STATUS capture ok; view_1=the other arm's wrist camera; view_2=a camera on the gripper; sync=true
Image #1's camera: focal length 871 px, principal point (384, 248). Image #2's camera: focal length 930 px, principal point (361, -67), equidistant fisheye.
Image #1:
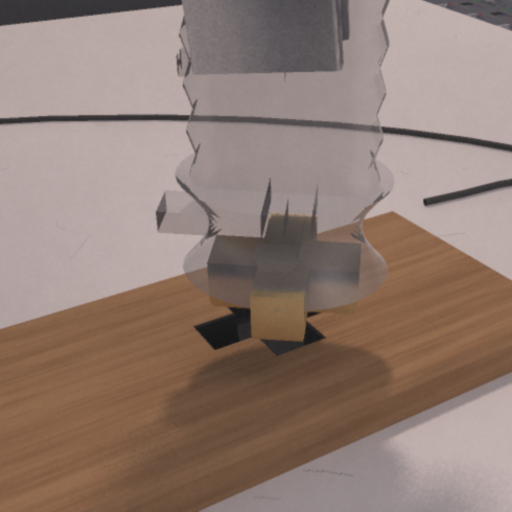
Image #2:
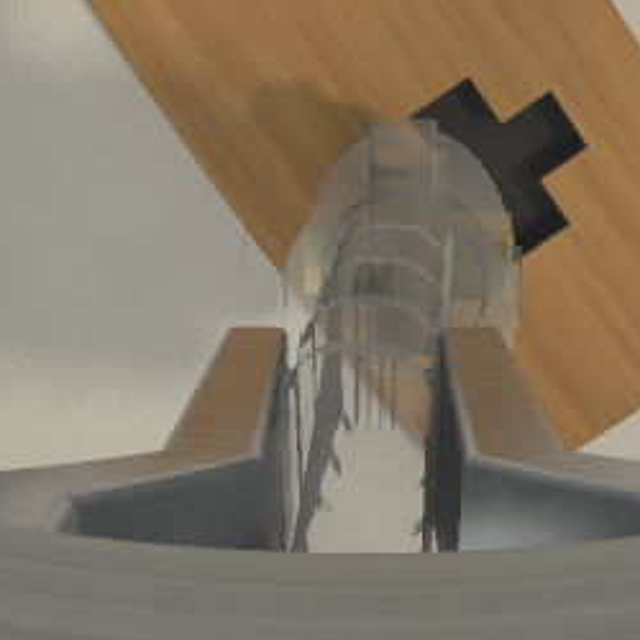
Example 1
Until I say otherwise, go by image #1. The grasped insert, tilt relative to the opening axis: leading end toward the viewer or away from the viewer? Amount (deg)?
8° away
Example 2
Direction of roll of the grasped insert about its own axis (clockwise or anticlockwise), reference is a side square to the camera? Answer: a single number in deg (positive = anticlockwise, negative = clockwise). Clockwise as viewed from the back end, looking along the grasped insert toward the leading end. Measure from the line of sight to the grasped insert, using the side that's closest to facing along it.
-7
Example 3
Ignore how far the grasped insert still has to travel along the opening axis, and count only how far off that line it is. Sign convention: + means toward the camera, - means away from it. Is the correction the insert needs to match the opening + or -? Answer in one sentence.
The correction is -.
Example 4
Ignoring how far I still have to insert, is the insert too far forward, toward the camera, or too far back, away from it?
It's too far forward.
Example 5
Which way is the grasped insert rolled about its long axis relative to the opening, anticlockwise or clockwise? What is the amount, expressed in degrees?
35° clockwise
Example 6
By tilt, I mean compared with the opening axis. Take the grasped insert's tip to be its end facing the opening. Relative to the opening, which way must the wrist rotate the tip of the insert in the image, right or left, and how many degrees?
Right, 4 degrees
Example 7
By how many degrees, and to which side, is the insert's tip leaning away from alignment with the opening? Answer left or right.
4 degrees, left
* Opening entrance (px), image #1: (268, 315)
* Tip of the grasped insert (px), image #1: (286, 295)
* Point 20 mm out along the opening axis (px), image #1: (260, 234)
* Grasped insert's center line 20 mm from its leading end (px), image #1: (285, 211)
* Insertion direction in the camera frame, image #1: [0.03, 0.89, 0.45]
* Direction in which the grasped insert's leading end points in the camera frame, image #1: [-0.06, 0.83, 0.56]
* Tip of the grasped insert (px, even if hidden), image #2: (412, 237)
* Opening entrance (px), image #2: (491, 173)
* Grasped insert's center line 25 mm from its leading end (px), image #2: (397, 316)
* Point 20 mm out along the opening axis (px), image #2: (510, 208)
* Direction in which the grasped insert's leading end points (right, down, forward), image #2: [0.13, -0.09, 0.99]
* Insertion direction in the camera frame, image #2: [0.00, 0.00, 1.00]
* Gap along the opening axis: 13 mm
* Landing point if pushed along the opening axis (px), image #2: (408, 212)
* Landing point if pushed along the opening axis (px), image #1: (291, 348)
